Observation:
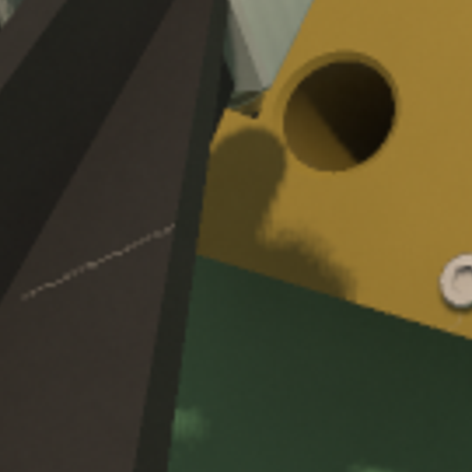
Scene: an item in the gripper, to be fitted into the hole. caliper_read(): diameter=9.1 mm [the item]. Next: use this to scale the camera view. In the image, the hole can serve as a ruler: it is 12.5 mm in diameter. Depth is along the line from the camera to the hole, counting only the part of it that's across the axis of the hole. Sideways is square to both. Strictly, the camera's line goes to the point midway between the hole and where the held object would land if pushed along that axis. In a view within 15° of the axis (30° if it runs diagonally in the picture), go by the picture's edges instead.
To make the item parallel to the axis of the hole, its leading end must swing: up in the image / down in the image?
Up

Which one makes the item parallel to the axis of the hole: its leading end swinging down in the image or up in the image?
Up

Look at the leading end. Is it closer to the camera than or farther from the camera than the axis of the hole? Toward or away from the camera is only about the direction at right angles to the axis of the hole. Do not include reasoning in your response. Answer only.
Farther

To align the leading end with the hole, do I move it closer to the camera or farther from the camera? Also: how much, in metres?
0.006 m closer

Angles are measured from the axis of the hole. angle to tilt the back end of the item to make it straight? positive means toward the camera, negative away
-9°

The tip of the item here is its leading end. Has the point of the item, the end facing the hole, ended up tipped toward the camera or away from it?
Away from it

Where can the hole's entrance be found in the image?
[335, 114]

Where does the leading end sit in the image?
[254, 114]

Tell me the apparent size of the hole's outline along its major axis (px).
120

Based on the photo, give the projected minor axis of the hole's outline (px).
103

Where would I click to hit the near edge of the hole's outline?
[385, 134]

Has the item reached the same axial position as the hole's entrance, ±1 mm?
No

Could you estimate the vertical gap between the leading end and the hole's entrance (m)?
0.004

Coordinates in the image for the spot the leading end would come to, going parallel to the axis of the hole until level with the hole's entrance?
[271, 120]

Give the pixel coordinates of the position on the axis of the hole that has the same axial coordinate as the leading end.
[320, 108]
